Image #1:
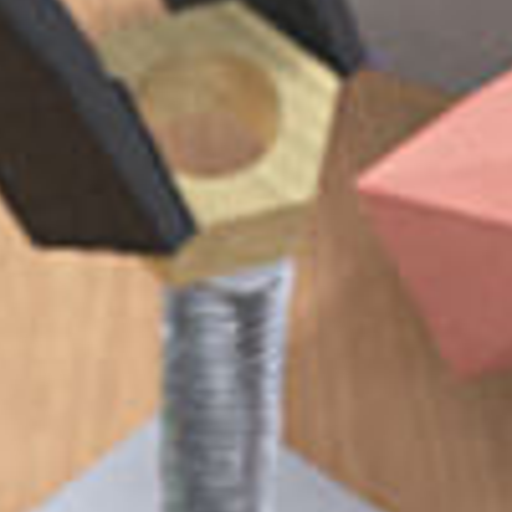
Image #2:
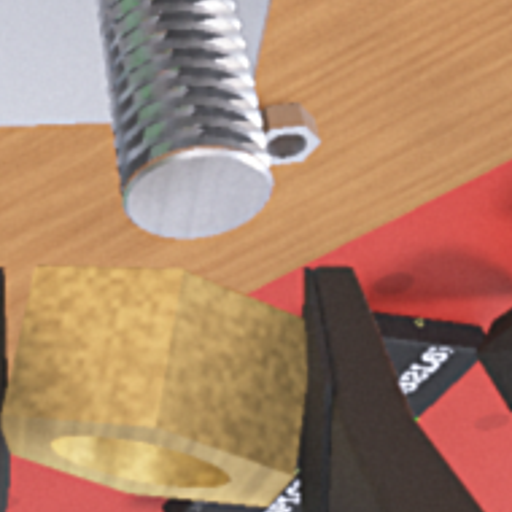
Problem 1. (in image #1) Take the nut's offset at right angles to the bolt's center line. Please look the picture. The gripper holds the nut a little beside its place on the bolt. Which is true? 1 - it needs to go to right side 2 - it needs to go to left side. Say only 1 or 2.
1
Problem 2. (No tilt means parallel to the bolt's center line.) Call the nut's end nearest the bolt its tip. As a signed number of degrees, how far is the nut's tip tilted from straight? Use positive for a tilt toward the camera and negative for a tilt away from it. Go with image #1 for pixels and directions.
-22°
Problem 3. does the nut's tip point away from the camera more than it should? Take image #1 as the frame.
yes
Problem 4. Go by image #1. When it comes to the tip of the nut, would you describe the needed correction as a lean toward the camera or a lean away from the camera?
Toward
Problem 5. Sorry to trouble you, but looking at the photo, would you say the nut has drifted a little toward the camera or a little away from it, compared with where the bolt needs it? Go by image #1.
toward
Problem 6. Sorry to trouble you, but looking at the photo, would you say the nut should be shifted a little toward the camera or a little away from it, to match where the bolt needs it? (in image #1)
away
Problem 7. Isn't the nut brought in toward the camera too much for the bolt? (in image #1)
Yes
